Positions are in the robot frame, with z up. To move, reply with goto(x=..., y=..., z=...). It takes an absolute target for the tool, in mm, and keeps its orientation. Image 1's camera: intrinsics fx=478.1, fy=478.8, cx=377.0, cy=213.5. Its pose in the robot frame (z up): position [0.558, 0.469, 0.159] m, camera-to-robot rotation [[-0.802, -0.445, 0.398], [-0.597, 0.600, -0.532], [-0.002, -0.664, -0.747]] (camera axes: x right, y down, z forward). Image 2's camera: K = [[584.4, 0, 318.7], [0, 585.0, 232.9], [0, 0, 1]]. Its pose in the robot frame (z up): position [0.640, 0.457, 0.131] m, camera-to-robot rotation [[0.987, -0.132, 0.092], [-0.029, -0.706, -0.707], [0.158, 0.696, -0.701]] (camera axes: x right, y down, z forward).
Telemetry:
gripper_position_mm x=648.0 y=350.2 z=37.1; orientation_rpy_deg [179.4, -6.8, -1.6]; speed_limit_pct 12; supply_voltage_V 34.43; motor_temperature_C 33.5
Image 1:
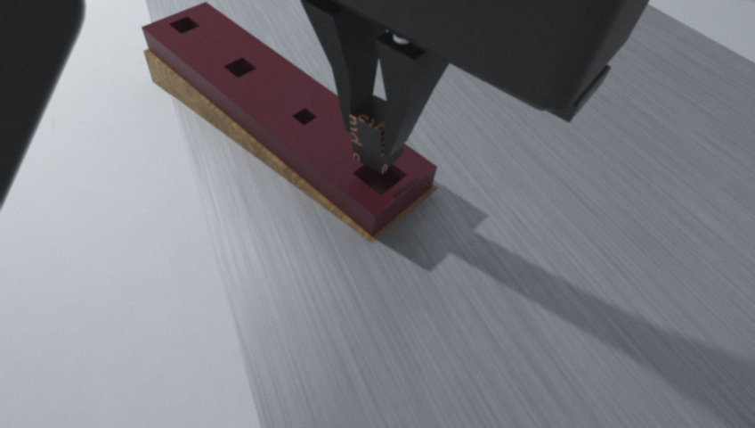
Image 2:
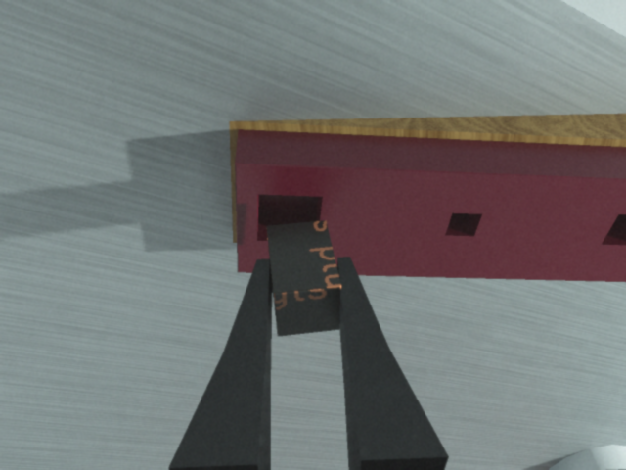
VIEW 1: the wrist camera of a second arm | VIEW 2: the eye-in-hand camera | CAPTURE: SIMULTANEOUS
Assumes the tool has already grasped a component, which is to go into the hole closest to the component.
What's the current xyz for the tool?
x=648.0 y=350.2 z=37.1

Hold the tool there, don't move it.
goto(x=648.0, y=350.2, z=37.1)
